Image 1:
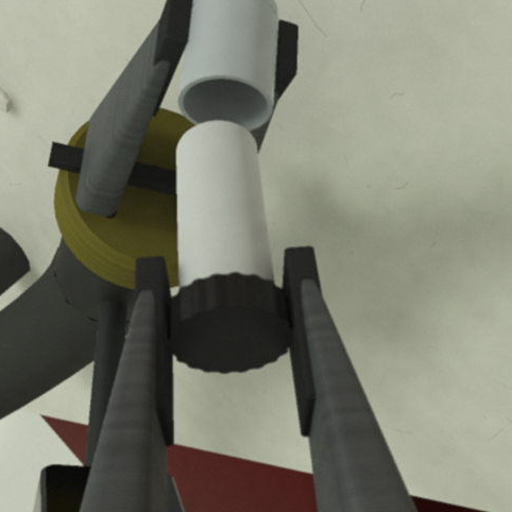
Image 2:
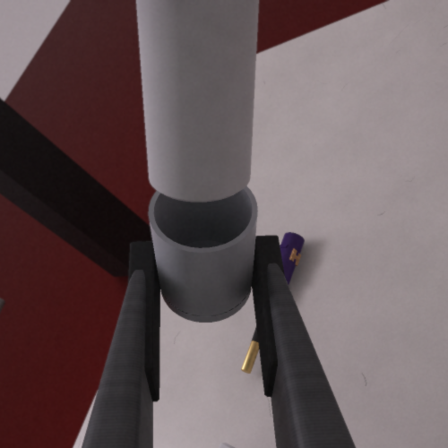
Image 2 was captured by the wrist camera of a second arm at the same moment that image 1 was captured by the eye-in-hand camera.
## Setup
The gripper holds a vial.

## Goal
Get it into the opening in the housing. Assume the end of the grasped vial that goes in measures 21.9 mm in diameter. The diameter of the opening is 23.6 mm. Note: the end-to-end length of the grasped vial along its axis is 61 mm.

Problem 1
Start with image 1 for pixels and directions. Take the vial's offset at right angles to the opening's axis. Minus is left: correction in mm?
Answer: 1 mm
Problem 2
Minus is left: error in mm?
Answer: -1 mm
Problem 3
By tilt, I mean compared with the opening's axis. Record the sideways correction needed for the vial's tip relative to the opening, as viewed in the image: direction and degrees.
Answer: Right, 7°
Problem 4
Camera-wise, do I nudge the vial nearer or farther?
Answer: nearer
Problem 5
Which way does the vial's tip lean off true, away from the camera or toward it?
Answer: Away
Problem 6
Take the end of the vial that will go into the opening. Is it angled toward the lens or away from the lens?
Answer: Away from the lens
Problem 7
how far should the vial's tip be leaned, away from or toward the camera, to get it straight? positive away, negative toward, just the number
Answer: -17°
